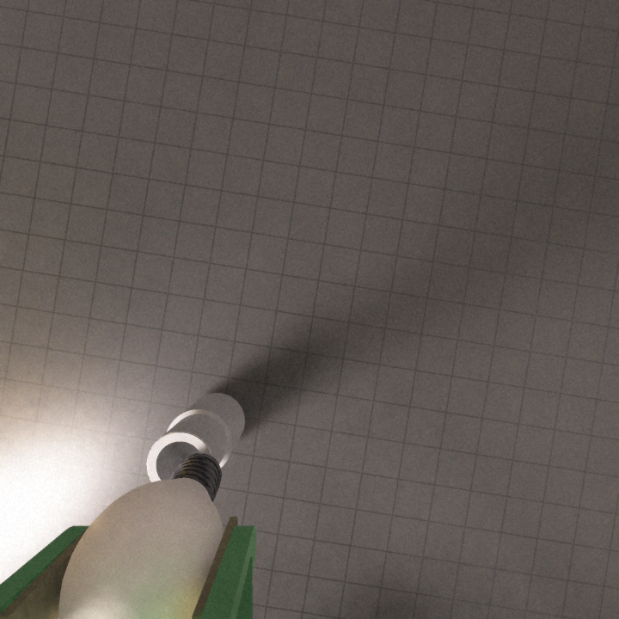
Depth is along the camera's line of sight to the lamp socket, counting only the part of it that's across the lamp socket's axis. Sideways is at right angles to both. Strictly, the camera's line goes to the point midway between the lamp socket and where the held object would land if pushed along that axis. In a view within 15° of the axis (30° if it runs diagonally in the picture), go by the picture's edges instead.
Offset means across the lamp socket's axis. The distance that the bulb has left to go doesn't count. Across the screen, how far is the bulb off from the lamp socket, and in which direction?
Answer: 7.9 mm to the right
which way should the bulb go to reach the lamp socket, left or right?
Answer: left
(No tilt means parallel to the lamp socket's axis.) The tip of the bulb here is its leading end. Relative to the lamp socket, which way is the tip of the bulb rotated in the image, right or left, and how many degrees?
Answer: Left, 3 degrees
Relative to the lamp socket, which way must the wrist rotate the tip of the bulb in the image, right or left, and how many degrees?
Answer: Right, 3 degrees
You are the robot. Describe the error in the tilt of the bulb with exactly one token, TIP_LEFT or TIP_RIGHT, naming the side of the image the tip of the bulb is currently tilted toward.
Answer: TIP_LEFT
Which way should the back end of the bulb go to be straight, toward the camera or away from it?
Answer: Away from the camera, by 3°.
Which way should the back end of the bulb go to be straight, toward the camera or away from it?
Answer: Away from the camera, by 3°.
